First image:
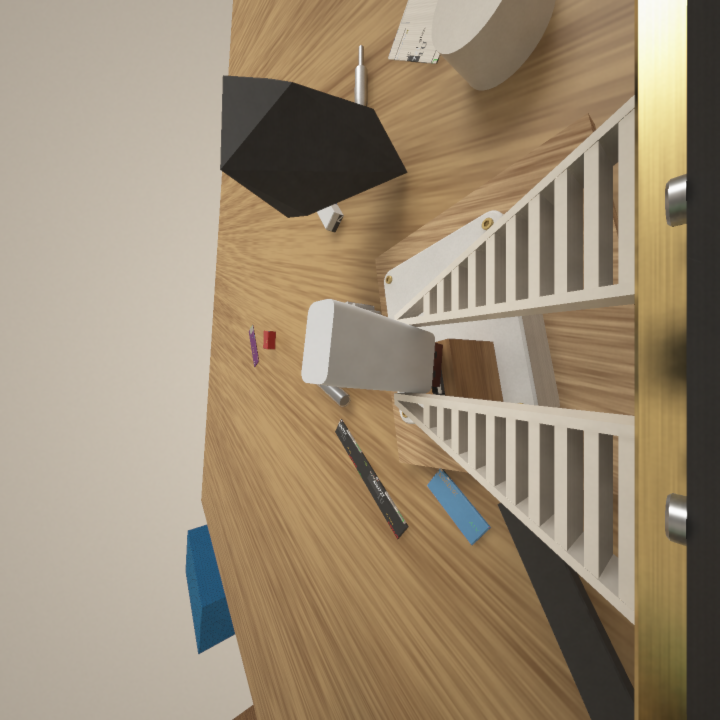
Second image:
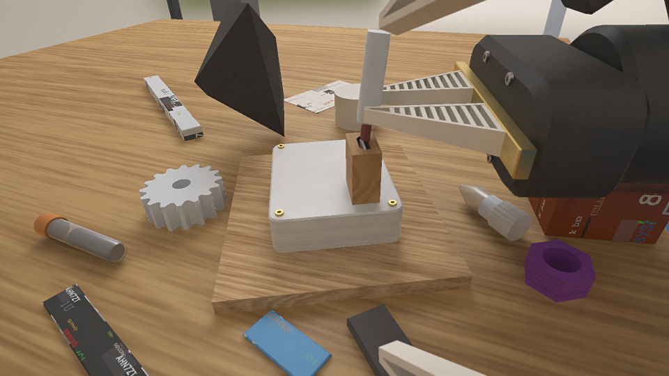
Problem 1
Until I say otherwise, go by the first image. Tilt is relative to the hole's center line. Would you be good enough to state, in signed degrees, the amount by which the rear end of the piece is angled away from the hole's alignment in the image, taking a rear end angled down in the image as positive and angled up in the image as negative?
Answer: -7°
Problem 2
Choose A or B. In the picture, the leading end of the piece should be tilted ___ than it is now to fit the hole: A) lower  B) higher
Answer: B
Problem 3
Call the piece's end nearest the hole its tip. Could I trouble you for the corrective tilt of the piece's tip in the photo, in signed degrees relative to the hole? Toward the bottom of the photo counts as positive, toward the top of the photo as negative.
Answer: -7°
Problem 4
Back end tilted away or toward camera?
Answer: toward
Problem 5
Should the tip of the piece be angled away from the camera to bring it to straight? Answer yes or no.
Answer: no
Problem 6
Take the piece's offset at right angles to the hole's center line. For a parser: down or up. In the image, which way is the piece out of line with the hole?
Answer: up
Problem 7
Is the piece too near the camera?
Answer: Yes
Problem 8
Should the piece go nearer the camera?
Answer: No
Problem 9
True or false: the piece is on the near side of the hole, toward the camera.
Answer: True
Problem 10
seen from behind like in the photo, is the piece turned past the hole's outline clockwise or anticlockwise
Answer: clockwise
